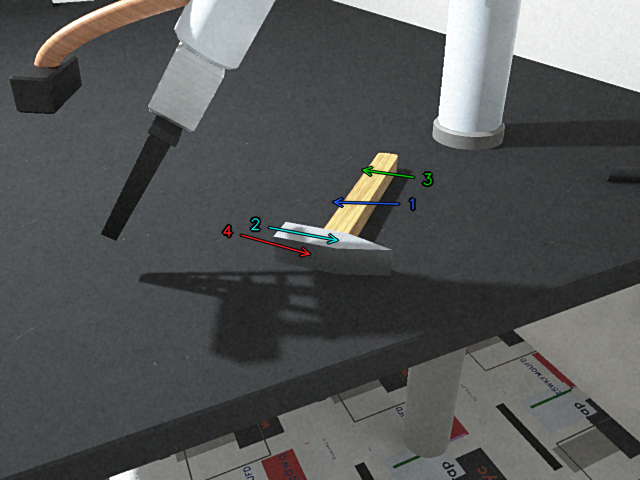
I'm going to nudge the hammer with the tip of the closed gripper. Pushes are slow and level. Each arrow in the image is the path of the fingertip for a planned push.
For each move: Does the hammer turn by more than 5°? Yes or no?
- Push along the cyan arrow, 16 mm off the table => No
